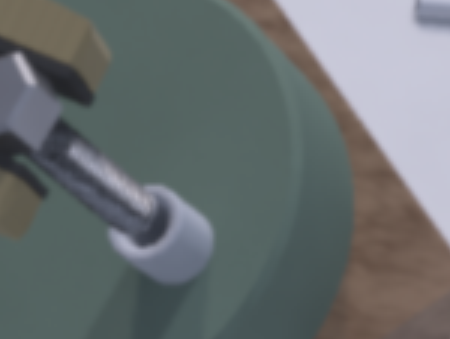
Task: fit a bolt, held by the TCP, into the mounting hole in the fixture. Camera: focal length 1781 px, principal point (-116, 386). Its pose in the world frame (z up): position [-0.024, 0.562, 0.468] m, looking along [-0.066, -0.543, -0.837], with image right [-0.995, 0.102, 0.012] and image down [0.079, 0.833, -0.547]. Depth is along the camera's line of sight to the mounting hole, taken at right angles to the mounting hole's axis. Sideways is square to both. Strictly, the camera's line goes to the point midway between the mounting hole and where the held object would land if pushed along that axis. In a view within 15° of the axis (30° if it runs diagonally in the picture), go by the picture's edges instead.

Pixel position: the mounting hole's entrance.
(144, 222)
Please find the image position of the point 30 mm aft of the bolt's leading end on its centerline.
(31, 127)
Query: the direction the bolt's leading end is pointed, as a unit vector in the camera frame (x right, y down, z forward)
[0.61, 0.35, 0.71]
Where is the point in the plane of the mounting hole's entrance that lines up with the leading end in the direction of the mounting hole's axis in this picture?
(156, 229)
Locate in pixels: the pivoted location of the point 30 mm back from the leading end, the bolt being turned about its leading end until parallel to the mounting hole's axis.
(43, 145)
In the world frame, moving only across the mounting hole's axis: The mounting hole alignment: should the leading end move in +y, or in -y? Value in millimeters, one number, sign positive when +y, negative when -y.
-2.1
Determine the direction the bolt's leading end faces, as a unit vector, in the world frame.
[-0.62, -0.03, -0.78]
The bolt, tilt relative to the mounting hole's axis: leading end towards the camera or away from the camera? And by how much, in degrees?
Towards, 8 deg
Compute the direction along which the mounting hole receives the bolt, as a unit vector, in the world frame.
[-0.58, -0.16, -0.80]
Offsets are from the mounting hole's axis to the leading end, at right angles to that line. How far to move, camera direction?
2.6 mm away from the camera.
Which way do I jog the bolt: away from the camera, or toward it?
away
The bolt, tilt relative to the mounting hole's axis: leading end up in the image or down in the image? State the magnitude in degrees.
Down, 2 deg
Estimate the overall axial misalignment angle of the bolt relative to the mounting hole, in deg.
8 deg
